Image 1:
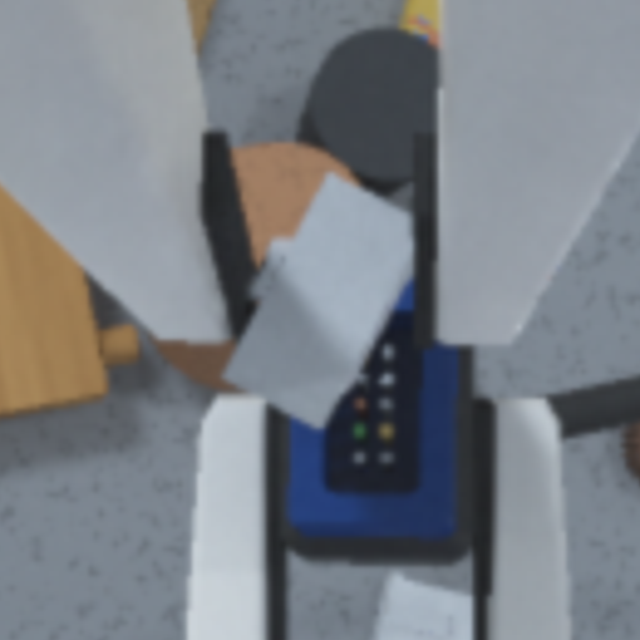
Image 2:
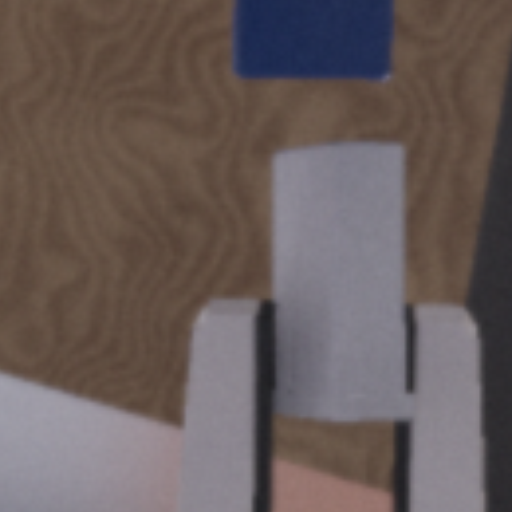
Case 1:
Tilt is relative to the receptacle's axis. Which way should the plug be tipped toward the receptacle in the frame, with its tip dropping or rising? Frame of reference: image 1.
dropping

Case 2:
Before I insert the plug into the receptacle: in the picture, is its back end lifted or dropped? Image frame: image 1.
Dropped

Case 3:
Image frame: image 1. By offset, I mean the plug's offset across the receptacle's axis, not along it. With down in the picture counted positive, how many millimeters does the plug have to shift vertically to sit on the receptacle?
7.0 mm

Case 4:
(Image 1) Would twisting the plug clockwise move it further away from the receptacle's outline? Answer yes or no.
Yes

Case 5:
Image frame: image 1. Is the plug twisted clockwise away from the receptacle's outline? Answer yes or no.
Yes

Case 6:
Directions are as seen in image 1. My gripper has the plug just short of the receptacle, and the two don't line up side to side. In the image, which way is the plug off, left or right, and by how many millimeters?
Left, 1.4 mm

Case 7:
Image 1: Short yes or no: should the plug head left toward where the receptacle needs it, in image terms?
No

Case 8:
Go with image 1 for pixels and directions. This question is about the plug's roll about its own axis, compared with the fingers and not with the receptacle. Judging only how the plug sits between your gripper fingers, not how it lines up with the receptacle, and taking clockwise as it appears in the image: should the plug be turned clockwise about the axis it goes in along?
No

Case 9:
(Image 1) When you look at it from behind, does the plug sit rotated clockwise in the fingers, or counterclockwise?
clockwise

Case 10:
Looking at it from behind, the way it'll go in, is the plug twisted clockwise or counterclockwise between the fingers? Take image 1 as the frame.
clockwise
